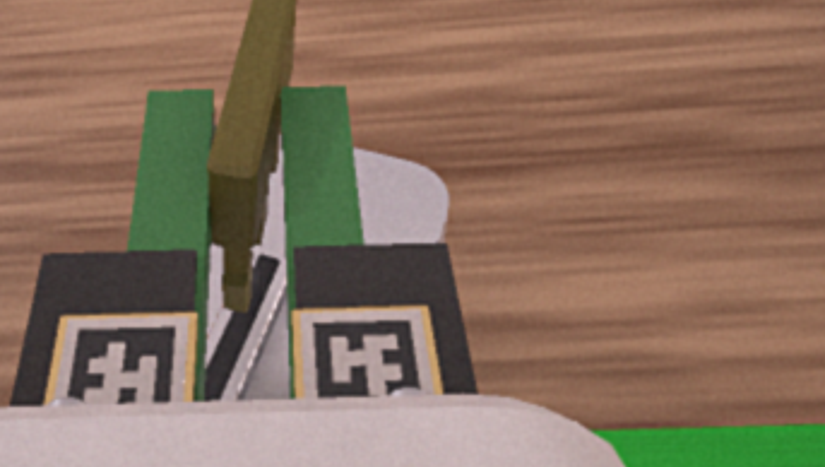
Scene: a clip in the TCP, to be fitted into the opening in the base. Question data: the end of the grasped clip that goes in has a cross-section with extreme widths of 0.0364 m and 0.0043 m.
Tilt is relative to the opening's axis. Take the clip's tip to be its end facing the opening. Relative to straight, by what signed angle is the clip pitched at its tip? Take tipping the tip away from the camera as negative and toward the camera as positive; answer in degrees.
-6°

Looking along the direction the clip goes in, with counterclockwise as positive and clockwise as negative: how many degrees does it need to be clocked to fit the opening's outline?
-11°

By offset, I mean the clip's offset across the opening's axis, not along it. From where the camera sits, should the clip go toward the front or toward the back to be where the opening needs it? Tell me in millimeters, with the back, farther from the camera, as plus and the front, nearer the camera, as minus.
-3.7 mm

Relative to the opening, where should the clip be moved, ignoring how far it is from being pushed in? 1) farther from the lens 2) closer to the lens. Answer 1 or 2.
2

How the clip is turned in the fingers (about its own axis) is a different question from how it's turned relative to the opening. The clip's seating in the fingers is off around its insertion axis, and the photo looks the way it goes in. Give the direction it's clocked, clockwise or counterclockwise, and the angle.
clockwise, 11°

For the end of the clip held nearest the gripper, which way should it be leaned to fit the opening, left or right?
left

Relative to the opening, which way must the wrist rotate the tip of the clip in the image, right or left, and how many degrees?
Right, 2 degrees

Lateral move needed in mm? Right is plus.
-3.9 mm
